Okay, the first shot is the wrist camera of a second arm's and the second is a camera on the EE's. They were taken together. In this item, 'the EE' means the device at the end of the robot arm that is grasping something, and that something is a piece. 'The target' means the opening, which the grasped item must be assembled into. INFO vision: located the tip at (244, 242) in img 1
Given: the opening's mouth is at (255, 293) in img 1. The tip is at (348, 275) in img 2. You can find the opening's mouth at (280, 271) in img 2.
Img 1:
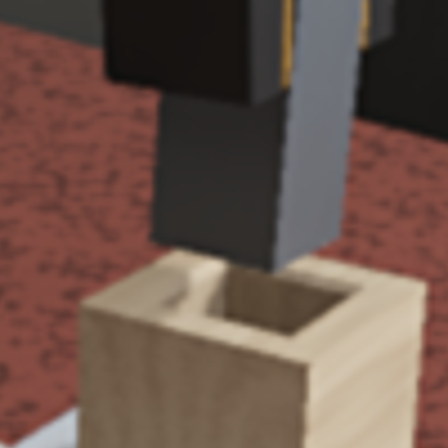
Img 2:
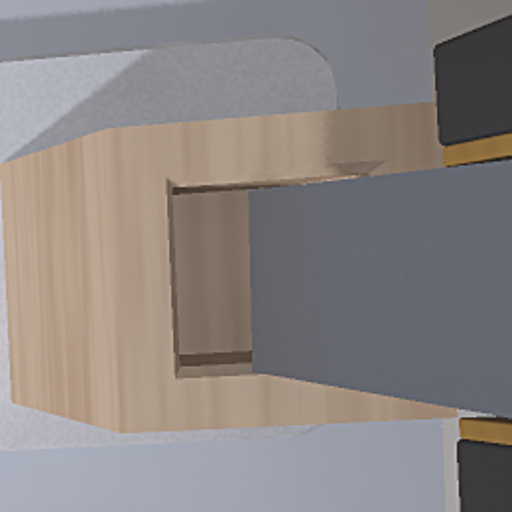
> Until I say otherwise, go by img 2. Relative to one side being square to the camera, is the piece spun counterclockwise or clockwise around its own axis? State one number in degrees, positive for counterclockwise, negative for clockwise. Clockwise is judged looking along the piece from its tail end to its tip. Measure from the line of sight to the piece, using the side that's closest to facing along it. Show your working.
Across its tip, its midline runs from (346, 187) to (349, 362)
Square to the camera, that would run from (355, 187) to (340, 362)
So it's rolled about 5° counterclockwise
=> 5
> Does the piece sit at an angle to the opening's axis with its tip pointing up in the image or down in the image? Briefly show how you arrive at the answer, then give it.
Tip at (348, 275)
20 mm back along its center line: (499, 278)
If it were straight, that would be at (504, 271)
The difference has a component of 6.5 px down in the image
At about 10.68 px/mm, that's 6.5 / 10.68 = 0.6 mm
Its tail end leans asin(0.6 / 20) = 2° that way, so its tip points up in the image
=> up
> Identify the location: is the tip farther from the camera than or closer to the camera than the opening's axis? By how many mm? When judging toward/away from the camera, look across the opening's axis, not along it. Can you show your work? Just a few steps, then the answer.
Img 2: tip at (348, 275), opening at (280, 271)
Img 1: tip at (244, 242), opening at (255, 293)
Let g be the gap along the axis, d the offset away from img 2's camera, and s the offset downward in img 2
s ≈ 0.7 mm
In img 2 it looks 6.1 mm out along the axis: 0.52 g + 0.85 d = 6.1
In img 1 it looks 7.5 mm out along the axis: 0.93 g + 0.18 d + 0.31 s = 7.5
Solving: g = 7.3 mm, d = 2.7 mm
=> farther, 2.7 mm
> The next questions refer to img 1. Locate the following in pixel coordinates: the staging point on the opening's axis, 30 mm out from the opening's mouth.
(265, 98)
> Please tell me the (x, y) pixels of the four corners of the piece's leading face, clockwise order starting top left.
(152, 243), (219, 212), (335, 240), (272, 274)
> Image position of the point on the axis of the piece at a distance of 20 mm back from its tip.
(255, 112)
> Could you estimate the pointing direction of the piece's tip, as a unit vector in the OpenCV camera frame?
[-0.04, 0.94, 0.34]
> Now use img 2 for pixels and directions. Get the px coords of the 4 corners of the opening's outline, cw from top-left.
(178, 186), (377, 171), (384, 356), (185, 367)
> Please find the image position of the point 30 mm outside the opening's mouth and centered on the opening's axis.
(498, 264)
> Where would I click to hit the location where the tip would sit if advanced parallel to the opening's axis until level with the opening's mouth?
(303, 276)
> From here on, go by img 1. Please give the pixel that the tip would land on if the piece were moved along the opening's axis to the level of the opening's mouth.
(242, 287)
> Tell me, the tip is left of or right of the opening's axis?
left
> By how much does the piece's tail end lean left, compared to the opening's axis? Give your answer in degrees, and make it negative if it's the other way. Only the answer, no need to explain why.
-2
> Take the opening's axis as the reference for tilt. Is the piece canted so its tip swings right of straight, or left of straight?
Left
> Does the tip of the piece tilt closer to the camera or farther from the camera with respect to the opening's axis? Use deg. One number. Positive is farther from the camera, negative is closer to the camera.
-1
